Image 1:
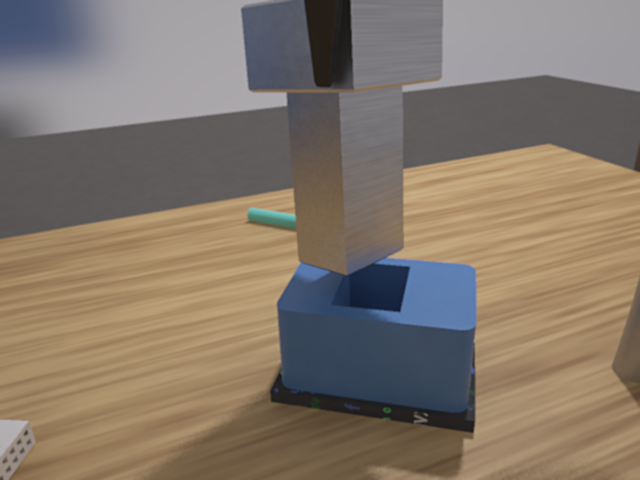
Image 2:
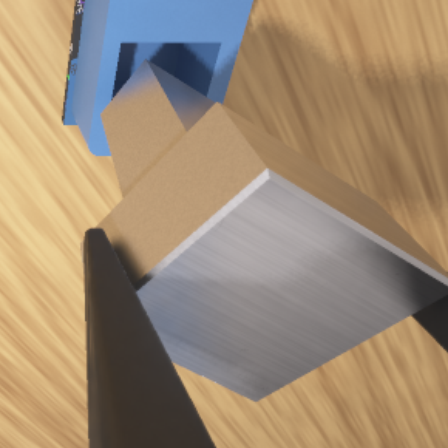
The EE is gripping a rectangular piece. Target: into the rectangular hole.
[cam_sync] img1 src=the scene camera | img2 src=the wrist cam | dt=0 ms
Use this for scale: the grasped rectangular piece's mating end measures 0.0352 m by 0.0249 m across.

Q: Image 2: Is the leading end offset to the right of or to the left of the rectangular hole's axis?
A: Left
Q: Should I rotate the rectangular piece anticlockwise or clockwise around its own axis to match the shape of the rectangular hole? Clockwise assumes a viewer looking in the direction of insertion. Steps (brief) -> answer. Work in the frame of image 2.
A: Across its leading end, its midline runs from (139, 132) to (182, 85)
Matched to the rectangular hole, that would run from (153, 136) to (167, 80)
So it's rolled about 29° clockwise
Final answer: Anticlockwise
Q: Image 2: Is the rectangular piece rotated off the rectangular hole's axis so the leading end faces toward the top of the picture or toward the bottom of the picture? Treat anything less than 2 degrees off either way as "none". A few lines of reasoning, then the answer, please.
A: Leading end at (160, 109)
50 mm back along its center line: (199, 187)
If it were straight, that would be at (221, 179)
The difference has a component of 8.5 px toward the bottom of the picture
At about 3.18 px/mm, that's 8.5 / 3.18 = 2.7 mm
Its rear end leans asin(2.7 / 50) = 3° that way, so its leading end points toward the top of the picture
Final answer: Up
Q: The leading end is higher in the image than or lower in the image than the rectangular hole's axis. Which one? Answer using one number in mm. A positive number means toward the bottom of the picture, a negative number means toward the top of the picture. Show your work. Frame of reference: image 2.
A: Leading end at (160, 109), rectangular hole at (163, 77)
Gap along the axis ≈ 9.9 mm
Pushed straight in, it lands at (151, 99)
Its miss has a component of 22.7 px toward the bottom of the picture
Scale that way ≈ 2.57 px/mm
Offset = 22.7 / 2.57 = 8.8 mm
Final answer: 8.8
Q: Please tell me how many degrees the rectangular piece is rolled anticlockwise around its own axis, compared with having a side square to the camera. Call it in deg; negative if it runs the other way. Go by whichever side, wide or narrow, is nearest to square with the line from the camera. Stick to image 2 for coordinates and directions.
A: 27
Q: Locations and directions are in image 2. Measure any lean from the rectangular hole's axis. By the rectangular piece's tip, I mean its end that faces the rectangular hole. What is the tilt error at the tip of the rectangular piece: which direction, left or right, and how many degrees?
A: Right, 6°
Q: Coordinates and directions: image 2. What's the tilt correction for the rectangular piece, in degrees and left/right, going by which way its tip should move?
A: 6° left
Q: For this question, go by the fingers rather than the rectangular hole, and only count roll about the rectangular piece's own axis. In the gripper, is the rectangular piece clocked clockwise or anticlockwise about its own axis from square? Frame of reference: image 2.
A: Clockwise
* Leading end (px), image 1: (352, 257)
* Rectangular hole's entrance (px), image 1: (372, 284)
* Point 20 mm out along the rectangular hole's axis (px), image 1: (373, 238)
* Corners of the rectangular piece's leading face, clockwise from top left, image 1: (303, 263), (356, 241), (399, 251), (346, 276)
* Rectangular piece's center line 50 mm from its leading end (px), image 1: (347, 130)
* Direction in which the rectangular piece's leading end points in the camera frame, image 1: [0.06, 0.95, 0.32]
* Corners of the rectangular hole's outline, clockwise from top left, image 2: (120, 42), (221, 42), (203, 109), (109, 109)
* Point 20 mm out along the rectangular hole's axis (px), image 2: (184, 97)
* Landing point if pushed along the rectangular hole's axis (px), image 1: (352, 279)
